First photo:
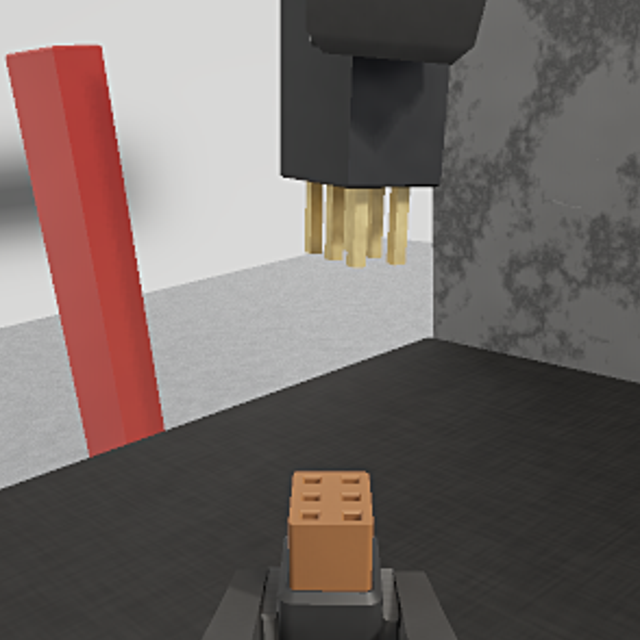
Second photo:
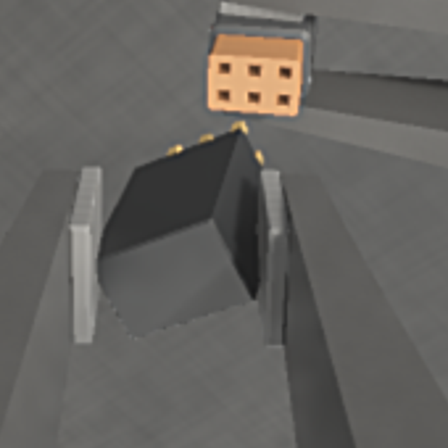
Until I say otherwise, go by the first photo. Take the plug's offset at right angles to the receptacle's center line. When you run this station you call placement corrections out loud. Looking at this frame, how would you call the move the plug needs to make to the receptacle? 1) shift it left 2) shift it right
1
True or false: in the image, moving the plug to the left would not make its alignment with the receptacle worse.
True
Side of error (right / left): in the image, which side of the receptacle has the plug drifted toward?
Right
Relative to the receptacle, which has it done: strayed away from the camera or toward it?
away
